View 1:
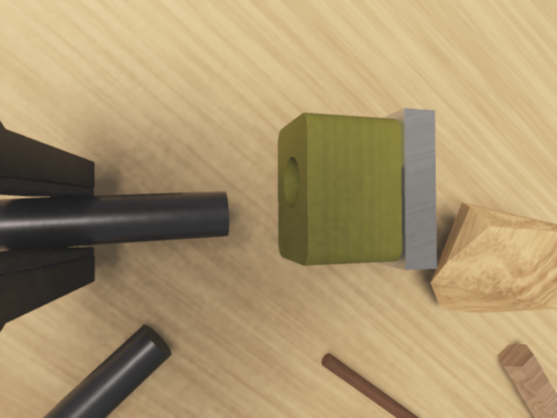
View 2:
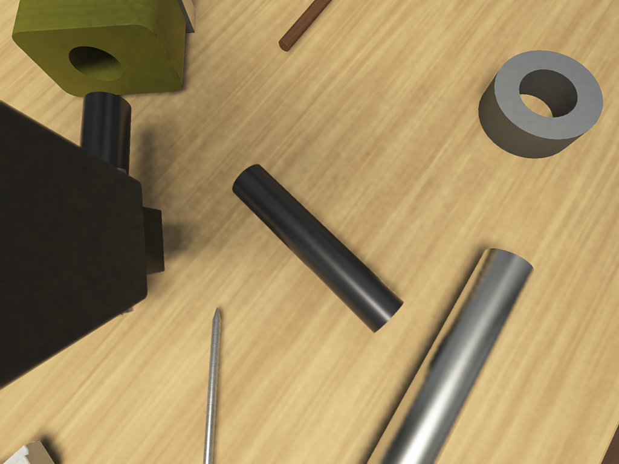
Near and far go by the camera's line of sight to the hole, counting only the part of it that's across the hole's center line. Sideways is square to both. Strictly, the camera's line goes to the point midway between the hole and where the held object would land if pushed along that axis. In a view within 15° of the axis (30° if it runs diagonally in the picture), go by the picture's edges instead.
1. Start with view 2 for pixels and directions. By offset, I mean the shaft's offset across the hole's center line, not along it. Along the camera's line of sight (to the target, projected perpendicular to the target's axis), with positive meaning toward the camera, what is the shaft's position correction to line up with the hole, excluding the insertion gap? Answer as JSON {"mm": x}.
{"mm": -12.4}
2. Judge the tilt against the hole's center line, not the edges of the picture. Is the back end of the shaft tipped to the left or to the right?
right
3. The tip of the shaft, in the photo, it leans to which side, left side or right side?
left
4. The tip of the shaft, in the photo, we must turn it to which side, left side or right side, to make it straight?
right
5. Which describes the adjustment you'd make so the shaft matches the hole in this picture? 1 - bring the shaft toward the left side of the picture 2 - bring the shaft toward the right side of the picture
1
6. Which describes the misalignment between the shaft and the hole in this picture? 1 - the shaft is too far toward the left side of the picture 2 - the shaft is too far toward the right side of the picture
2
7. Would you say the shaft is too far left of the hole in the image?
No
